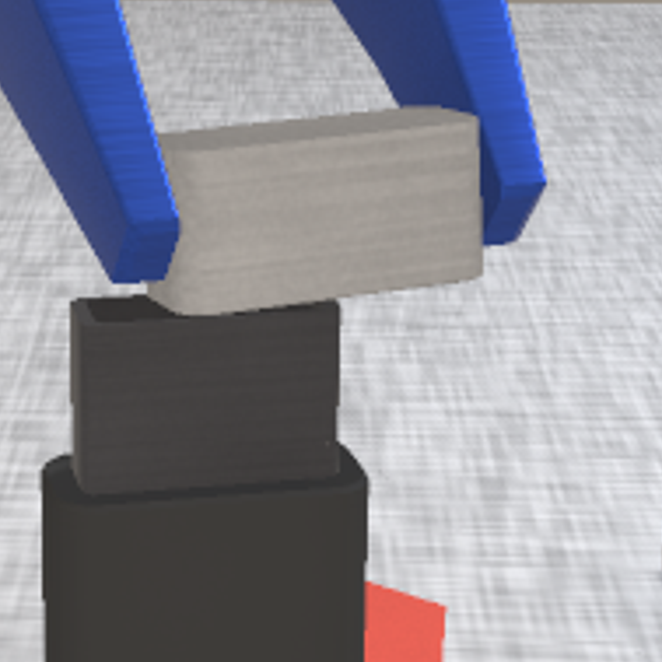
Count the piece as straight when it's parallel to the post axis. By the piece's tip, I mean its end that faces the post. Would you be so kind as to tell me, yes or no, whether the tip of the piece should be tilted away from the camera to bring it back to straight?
Yes
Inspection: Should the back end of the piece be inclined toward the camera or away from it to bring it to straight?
The back end should be inclined 6° toward the camera.
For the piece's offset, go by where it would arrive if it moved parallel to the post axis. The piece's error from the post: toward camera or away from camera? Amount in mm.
Toward camera, 13 mm.
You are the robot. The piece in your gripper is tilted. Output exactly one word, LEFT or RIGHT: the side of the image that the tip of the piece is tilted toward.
RIGHT
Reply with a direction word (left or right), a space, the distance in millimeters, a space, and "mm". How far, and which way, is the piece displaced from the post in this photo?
right 12 mm
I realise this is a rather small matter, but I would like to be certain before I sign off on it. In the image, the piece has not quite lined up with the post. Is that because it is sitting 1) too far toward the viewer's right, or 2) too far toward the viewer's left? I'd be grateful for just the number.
1
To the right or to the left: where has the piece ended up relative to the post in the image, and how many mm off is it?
To the right, 12 mm
